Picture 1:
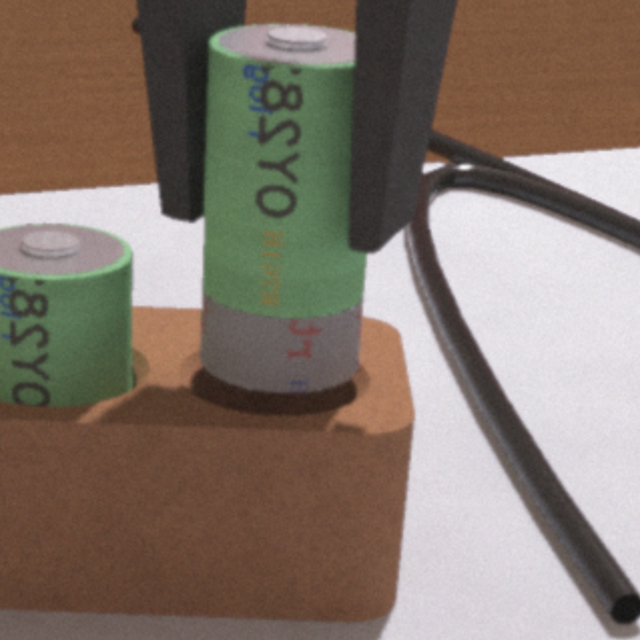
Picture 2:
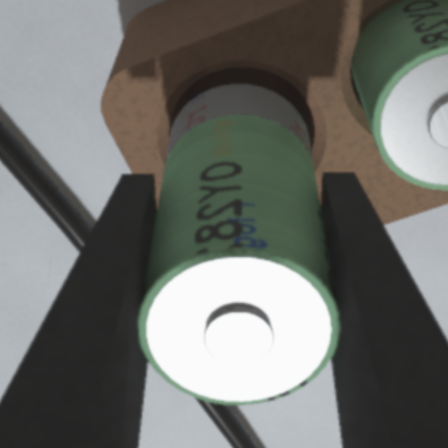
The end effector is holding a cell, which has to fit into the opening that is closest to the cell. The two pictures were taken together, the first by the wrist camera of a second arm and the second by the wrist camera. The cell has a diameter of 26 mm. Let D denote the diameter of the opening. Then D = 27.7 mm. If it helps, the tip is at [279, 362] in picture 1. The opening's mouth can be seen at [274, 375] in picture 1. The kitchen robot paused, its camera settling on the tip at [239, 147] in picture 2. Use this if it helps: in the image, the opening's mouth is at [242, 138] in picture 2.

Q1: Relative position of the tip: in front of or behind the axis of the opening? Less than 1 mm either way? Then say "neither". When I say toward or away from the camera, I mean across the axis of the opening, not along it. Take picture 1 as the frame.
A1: neither
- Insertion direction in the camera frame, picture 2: [-0.01, -0.43, 0.90]
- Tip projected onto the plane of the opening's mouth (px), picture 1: [278, 375]
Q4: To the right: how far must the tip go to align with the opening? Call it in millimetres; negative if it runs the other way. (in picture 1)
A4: -0.7
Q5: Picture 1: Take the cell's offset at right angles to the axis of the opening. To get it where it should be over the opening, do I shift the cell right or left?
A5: left
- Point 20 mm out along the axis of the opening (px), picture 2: [242, 195]
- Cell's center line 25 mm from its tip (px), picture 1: [287, 210]
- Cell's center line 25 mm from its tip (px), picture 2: [239, 223]
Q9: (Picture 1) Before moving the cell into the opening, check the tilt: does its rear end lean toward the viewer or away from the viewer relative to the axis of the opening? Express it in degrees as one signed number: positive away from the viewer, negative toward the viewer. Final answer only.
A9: 0
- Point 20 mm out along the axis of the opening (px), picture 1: [280, 256]
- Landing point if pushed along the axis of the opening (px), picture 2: [239, 141]
